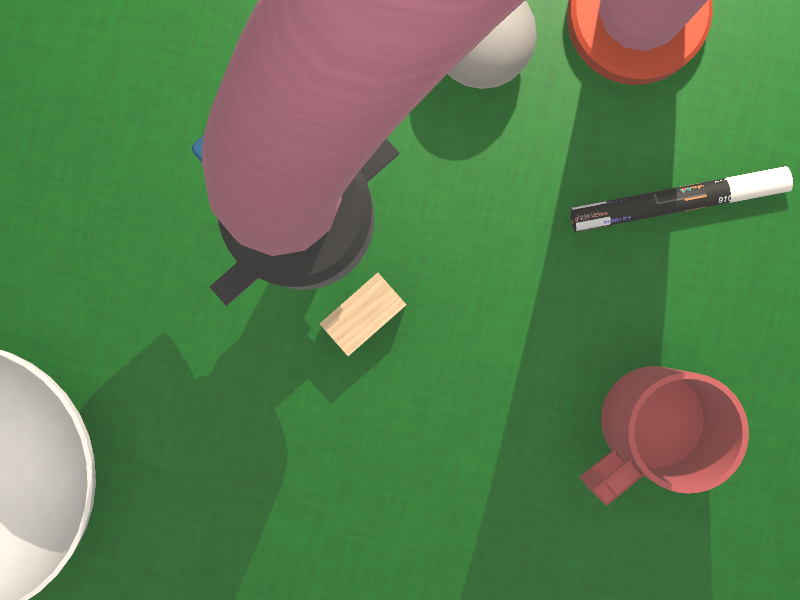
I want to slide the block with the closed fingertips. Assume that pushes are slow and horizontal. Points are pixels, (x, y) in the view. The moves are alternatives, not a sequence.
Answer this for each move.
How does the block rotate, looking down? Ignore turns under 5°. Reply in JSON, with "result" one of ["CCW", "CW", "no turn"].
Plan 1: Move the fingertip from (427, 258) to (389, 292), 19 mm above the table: {"result": "no turn"}
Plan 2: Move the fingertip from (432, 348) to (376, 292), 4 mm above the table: {"result": "CCW"}
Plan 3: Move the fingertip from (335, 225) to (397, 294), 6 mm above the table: {"result": "CW"}
